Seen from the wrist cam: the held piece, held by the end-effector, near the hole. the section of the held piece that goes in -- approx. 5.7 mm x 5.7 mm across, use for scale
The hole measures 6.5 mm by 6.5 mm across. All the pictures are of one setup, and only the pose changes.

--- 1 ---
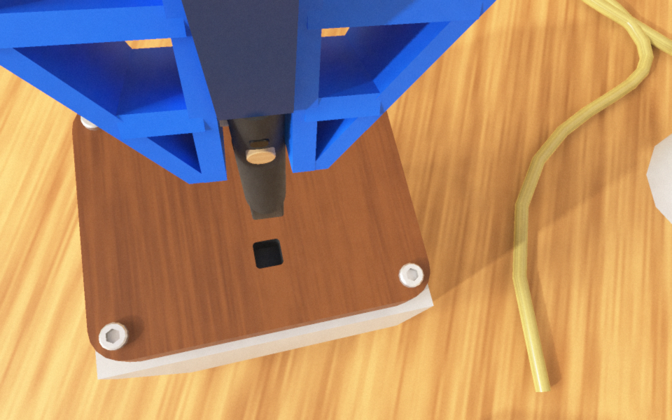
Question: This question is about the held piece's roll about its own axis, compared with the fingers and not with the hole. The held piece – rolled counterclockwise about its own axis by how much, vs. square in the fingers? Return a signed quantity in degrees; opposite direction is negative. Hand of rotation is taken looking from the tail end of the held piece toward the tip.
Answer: 0
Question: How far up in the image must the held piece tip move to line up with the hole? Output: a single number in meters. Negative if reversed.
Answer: -0.0023
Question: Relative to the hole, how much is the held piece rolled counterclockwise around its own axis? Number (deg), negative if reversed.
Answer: -3
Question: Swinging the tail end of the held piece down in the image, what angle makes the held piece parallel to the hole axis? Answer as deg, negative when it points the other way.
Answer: -1
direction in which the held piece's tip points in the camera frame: [-0.09, 0.30, 0.95]
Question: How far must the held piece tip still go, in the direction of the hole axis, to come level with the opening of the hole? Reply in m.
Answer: Can't tell exactly when looking along the axis: roughly 0.0250 to 0.0380 m. A look from the side would settle it.

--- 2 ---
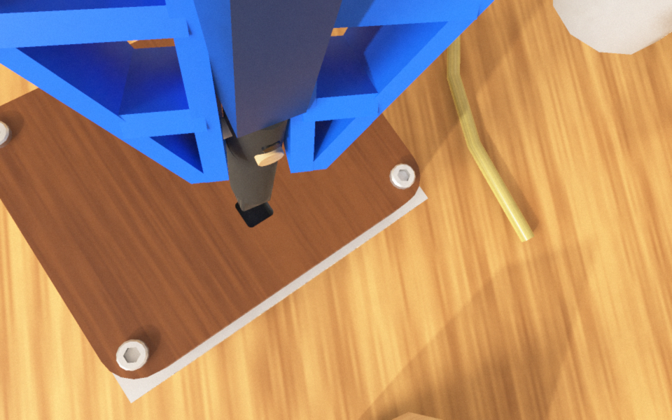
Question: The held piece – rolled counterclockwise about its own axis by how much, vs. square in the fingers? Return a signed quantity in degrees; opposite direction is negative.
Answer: 17
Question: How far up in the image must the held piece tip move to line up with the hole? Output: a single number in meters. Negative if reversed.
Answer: 0.0011
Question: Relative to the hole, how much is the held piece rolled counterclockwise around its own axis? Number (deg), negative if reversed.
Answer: -9
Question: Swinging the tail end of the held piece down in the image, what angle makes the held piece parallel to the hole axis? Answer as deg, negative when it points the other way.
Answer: 0
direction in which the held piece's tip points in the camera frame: [-0.18, 0.23, 0.96]
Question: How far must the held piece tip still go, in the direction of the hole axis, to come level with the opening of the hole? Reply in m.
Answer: Can't tell exactly when looking along the axis: roughly 0.0130 to 0.0250 m. A look from the side would settle it.

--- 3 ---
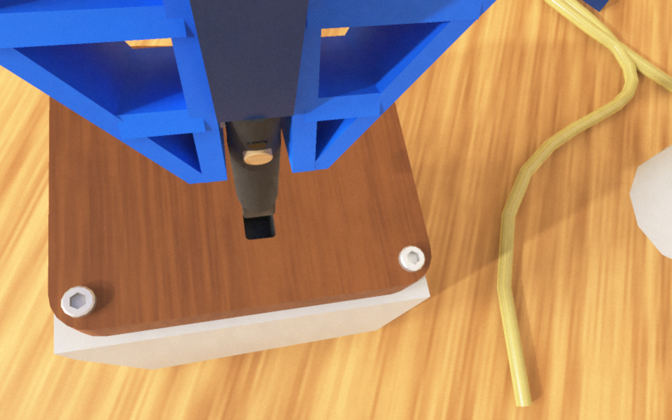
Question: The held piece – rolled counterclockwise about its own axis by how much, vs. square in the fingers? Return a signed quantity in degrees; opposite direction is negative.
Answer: 0
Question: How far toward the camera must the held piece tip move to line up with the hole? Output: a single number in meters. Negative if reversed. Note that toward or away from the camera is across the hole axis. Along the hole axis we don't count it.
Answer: -0.0019
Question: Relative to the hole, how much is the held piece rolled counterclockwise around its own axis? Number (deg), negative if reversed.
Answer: 0
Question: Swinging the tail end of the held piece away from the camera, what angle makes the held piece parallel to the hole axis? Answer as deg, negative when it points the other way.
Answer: 5
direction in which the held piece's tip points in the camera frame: [-0.13, 0.29, 0.95]
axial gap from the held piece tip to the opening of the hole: 0.0172 m

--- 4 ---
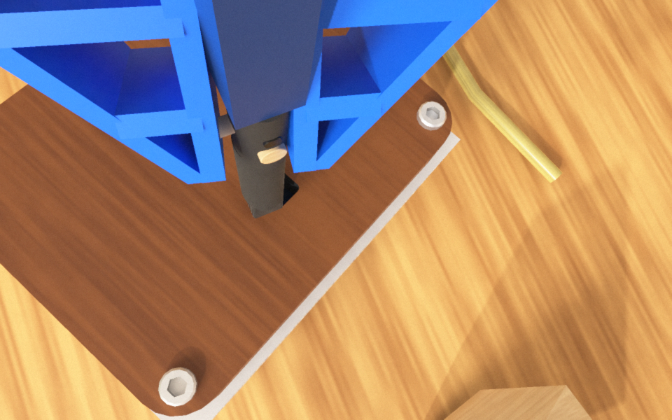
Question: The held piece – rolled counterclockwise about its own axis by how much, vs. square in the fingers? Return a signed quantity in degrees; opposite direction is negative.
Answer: 15
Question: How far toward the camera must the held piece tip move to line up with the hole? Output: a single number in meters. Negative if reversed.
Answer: -0.0025
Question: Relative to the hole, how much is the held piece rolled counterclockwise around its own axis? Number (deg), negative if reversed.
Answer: -24
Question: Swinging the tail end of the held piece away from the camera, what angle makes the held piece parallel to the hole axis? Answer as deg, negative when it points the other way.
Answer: 1
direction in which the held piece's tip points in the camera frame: [-0.12, 0.28, 0.95]
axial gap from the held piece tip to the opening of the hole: 0.0002 m
